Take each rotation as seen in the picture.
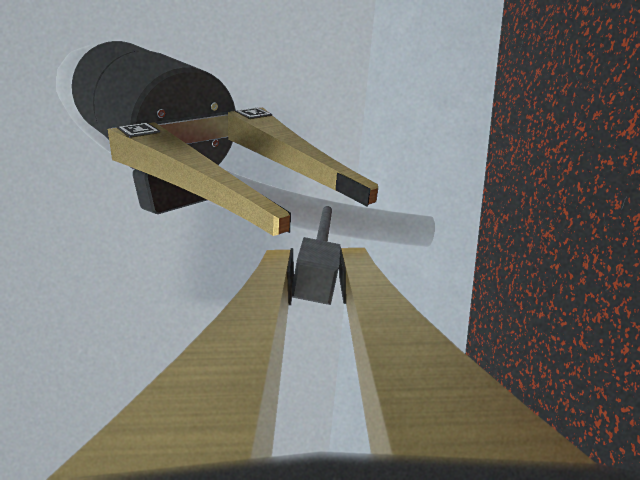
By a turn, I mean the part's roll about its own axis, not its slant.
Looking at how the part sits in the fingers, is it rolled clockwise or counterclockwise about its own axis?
Clockwise
